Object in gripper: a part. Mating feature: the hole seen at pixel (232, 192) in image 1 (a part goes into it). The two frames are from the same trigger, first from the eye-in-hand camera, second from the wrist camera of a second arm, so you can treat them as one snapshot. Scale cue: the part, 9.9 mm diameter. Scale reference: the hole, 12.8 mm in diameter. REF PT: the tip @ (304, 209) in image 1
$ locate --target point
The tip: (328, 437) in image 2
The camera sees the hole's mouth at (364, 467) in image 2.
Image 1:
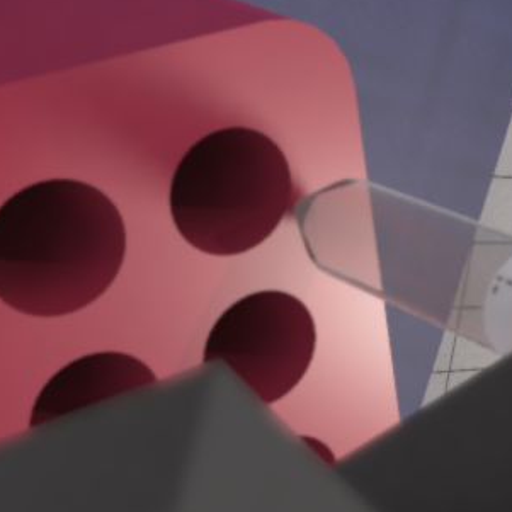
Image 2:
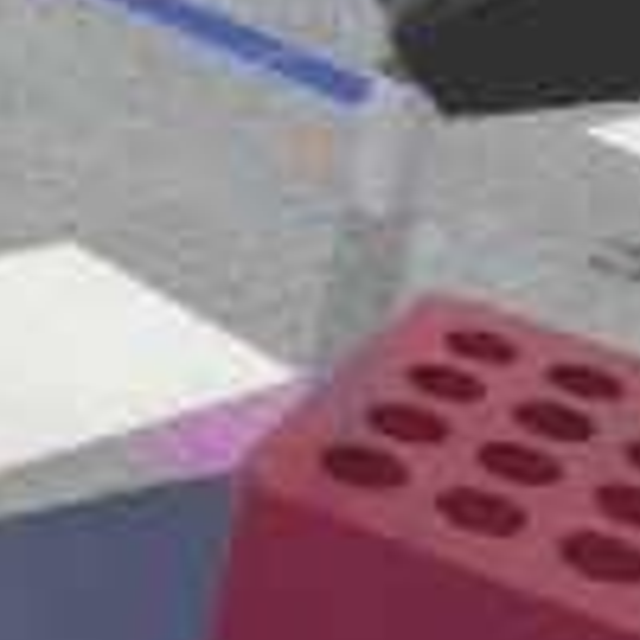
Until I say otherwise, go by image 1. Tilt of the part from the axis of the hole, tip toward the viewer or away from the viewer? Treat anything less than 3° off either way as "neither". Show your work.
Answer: Tip at (304, 209)
30 mm back along its center line: (476, 281)
If it were straight, that would be at (492, 301)
The difference has a component of 22.3 px toward the viewer
At about 8.43 px/mm, that's 22.3 / 8.43 = 2.6 mm
Its rear end leans asin(2.6 / 30) = 5° that way, so its tip points away from the viewer
Answer: away
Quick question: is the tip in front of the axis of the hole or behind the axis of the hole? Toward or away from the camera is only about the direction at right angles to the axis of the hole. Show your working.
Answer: Image 1: tip at (304, 209), hole at (232, 192)
Image 2: tip at (328, 437), hole at (364, 467)
Let g be the gap along the axis, d the offset away from image 1's camera, and s the offset downward in image 1
s ≈ -1.6 mm
In image 1 it looks 6.8 mm out along the axis: 0.55 g + 0.83 d + 0.01 s = 6.8
In image 2 it looks 2.9 mm out along the axis: 0.89 g + 0.39 d + 0.25 s = 2.9
Solving: g = 0.2 mm, d = 8.1 mm
Answer: behind
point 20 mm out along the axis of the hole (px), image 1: (350, 251)
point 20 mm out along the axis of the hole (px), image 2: (391, 338)
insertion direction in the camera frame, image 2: [-0.15, 0.93, 0.33]
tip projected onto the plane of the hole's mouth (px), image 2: (328, 439)
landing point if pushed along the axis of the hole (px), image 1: (303, 208)
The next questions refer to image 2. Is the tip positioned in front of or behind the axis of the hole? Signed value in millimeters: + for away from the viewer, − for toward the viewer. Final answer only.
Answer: 5.9
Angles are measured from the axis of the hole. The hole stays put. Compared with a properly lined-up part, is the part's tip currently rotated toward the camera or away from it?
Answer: The tip is rotated 5° away from the camera.
